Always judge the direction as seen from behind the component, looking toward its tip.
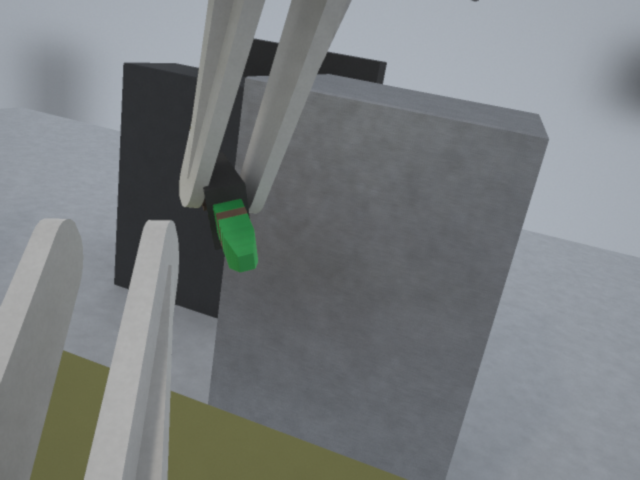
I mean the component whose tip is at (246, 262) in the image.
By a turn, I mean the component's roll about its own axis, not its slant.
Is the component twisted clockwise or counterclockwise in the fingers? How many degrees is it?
23 degrees clockwise
